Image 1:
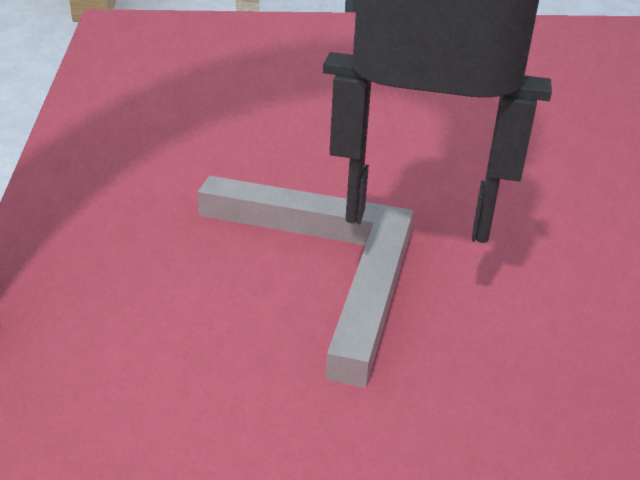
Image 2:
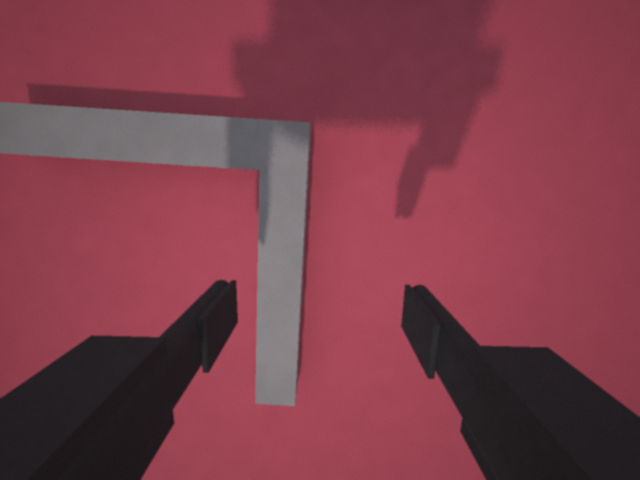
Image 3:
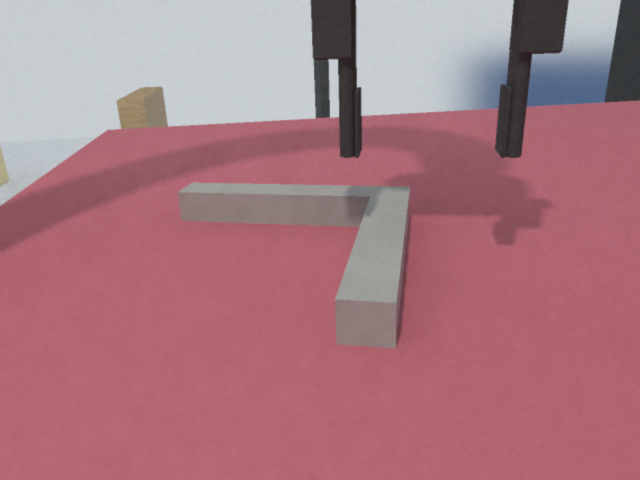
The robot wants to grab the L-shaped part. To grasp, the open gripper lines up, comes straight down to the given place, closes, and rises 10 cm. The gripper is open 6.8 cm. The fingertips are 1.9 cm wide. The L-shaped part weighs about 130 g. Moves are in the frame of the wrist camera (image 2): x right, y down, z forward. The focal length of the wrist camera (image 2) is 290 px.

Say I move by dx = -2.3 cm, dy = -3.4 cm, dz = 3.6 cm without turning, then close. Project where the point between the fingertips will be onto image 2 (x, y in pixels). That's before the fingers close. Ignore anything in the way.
[277, 225]

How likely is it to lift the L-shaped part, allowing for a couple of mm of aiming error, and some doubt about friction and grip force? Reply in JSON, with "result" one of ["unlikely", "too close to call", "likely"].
{"result": "too close to call"}

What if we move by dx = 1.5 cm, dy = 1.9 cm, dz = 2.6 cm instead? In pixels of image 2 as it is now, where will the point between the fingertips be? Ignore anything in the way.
[350, 329]

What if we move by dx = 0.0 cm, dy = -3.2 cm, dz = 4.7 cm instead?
[319, 229]

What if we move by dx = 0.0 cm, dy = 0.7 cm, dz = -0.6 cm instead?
[319, 324]

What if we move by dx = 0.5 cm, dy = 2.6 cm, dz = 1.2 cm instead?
[330, 355]

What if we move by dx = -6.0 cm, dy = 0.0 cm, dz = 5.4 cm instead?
[218, 283]

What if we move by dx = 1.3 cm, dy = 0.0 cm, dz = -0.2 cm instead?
[351, 304]

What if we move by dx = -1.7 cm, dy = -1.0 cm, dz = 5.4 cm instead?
[291, 267]
